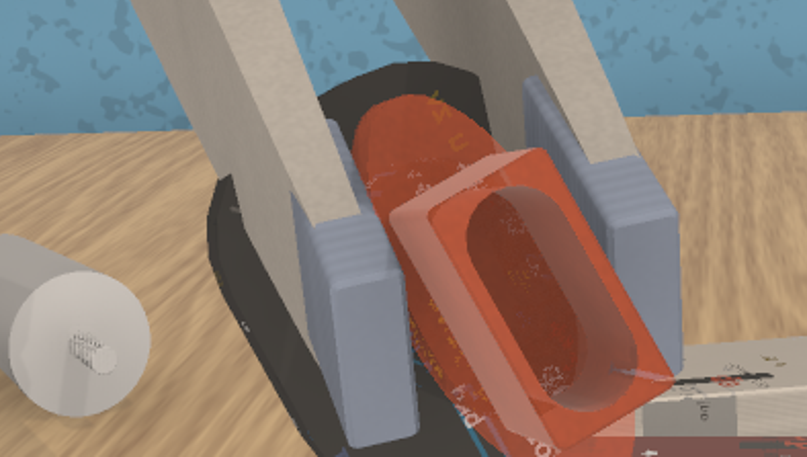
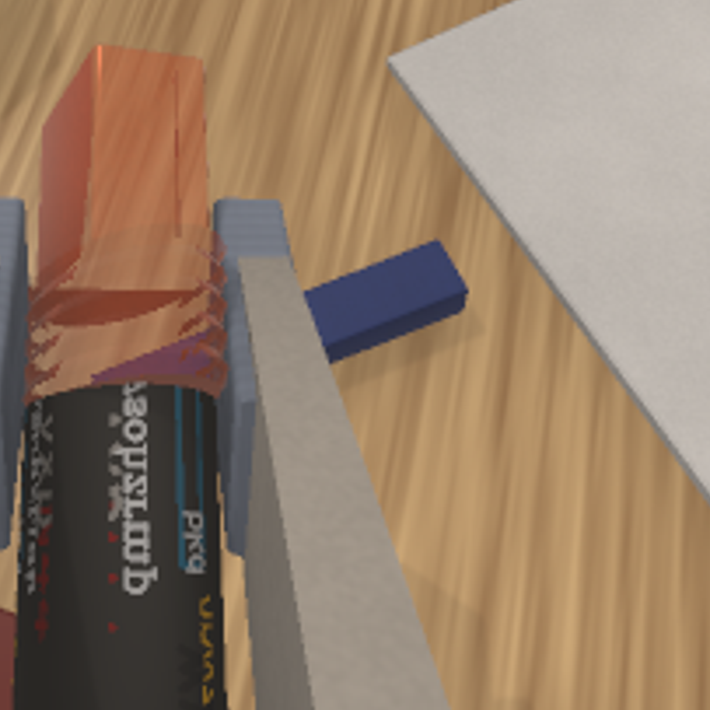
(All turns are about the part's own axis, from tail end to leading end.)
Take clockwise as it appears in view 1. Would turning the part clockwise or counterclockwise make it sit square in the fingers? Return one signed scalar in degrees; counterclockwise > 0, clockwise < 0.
-17.5
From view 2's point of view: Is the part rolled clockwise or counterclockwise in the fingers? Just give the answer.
clockwise
